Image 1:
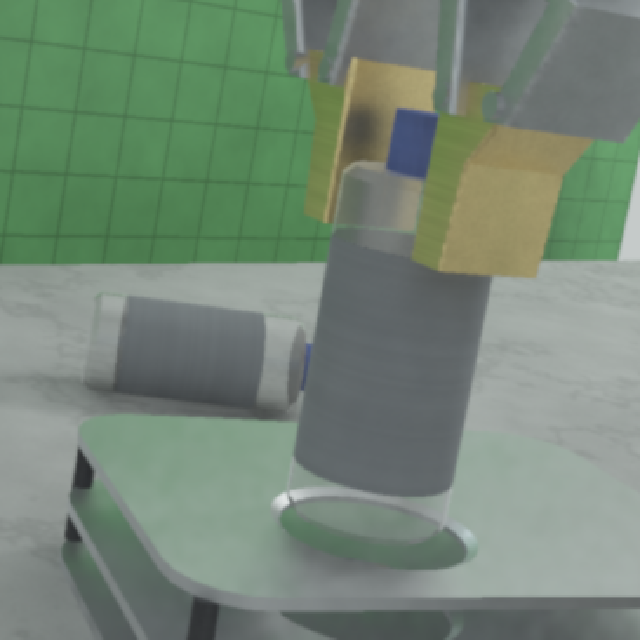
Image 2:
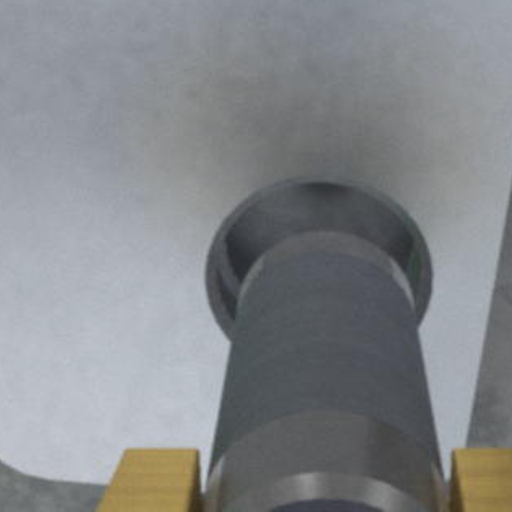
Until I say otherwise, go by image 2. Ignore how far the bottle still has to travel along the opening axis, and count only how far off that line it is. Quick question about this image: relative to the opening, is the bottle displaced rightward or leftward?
It's displaced rightward.
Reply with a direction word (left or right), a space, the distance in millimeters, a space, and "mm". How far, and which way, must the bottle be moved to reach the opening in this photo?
left 1.3 mm
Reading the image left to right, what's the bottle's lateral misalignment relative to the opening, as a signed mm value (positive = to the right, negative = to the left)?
+1.3 mm
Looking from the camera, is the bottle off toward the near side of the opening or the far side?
Far side
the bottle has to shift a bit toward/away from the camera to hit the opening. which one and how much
toward, 3.8 mm
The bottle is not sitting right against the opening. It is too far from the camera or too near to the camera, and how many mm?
Too far from the camera, by 3.8 mm.
